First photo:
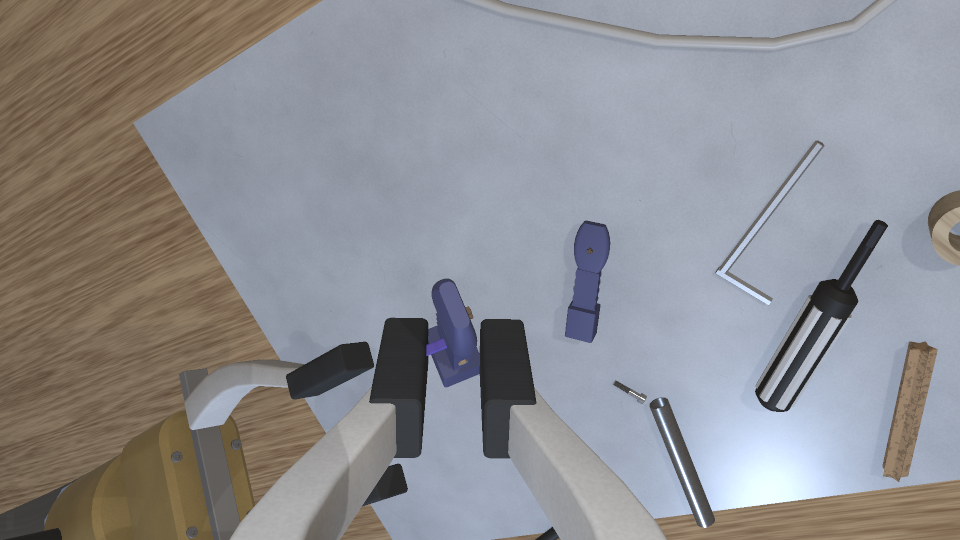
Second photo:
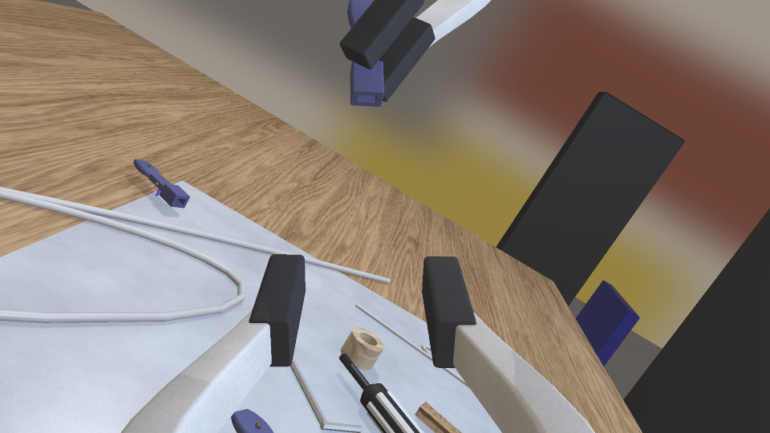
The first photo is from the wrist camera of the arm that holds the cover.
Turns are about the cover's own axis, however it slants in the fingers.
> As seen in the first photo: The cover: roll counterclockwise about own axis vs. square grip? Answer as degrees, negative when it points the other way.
23
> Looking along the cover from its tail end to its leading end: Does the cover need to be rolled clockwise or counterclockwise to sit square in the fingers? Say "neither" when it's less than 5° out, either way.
Clockwise
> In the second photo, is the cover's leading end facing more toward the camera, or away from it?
Toward
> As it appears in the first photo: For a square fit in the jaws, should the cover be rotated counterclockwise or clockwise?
Clockwise
